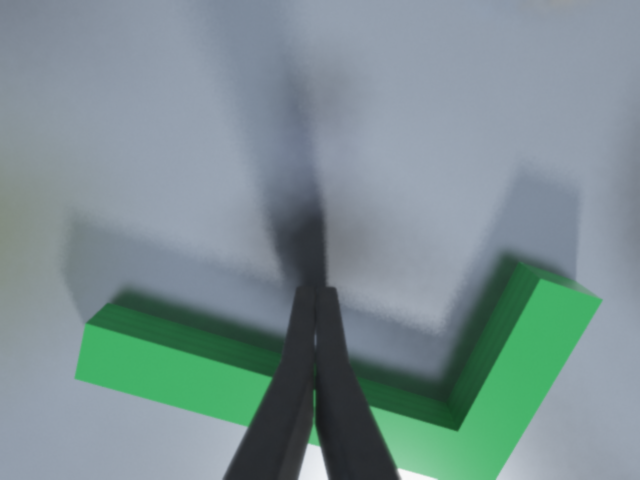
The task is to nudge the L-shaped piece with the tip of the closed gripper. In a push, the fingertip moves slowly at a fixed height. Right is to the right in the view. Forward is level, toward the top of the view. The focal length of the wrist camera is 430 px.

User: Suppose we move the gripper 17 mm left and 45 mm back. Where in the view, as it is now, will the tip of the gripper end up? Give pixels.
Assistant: (262, 443)

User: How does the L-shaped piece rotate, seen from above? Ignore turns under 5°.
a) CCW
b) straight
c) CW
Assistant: a

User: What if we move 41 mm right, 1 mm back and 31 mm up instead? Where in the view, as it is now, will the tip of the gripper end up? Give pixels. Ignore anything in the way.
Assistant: (500, 389)
